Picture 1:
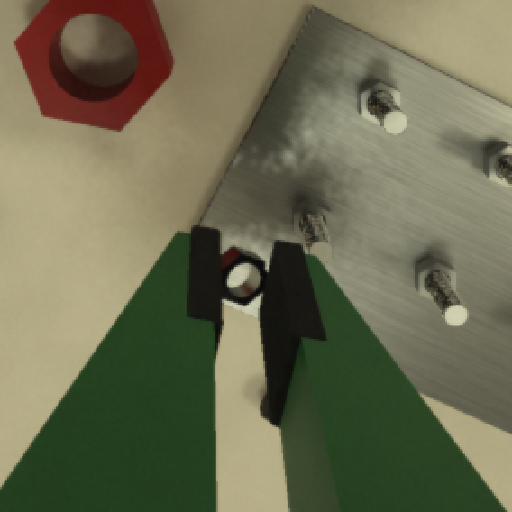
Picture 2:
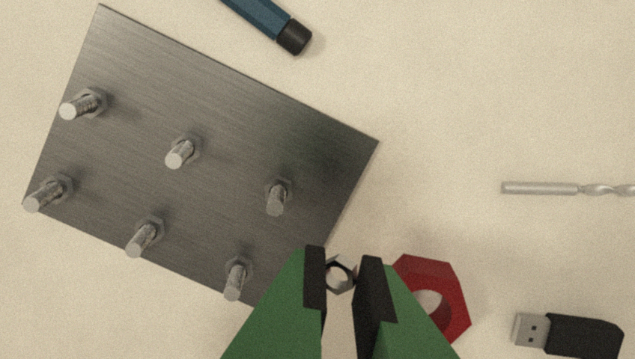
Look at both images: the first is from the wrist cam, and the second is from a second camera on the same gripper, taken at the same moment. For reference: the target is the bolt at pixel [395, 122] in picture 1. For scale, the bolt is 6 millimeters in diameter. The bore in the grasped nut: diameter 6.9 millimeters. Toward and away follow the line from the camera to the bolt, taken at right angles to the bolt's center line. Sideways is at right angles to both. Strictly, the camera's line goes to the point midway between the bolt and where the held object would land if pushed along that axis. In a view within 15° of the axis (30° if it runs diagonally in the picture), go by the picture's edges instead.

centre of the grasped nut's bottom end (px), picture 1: [234, 270]
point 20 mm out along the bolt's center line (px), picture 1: [416, 148]
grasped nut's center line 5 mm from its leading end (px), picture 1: [243, 280]
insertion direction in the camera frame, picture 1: [0.00, -0.26, 0.97]
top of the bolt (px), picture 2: [231, 294]
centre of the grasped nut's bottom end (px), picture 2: [341, 270]
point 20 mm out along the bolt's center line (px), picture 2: [222, 323]
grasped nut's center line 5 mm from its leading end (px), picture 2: [336, 277]
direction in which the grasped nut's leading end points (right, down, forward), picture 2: [0.35, -0.28, 0.89]
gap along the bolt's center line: 0.0297 m
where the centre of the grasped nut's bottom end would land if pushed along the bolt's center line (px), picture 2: [338, 233]
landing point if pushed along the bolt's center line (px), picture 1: [230, 216]
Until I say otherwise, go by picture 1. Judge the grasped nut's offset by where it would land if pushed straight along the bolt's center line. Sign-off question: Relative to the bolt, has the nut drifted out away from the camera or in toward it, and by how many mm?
Out away from the camera, 8.1 mm
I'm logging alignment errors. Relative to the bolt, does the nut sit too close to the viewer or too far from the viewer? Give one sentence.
It sits too far from the viewer.
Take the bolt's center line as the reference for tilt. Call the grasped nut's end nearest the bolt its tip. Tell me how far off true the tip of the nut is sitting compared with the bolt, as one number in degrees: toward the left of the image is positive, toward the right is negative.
20°
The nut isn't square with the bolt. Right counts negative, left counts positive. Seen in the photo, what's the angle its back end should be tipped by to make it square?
20°
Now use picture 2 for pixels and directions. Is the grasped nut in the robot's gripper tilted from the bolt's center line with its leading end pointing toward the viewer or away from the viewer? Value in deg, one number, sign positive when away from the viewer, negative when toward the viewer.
-6
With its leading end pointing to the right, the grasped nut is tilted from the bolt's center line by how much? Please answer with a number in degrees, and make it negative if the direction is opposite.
+20
